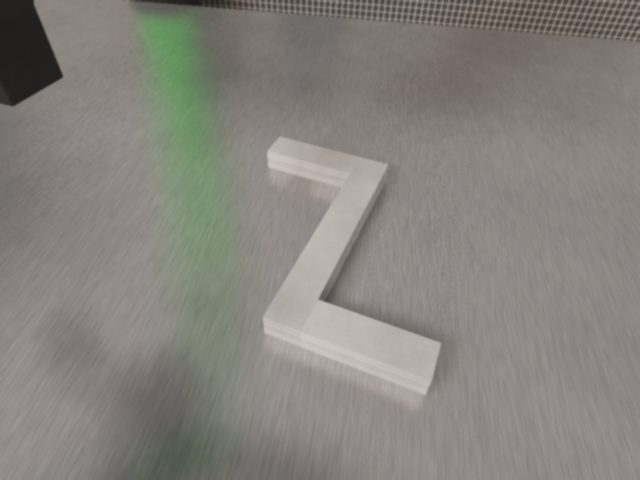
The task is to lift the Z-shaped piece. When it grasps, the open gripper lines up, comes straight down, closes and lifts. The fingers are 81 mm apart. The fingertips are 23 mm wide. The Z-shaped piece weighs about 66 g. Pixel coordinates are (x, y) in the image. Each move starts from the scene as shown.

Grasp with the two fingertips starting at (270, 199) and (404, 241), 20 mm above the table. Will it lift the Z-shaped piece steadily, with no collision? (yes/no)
no

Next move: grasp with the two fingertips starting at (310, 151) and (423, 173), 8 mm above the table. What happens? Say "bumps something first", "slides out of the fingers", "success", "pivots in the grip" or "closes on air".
bumps something first

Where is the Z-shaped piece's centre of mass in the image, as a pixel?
(335, 236)

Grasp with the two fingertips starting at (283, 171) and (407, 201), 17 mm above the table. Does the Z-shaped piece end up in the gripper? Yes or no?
No
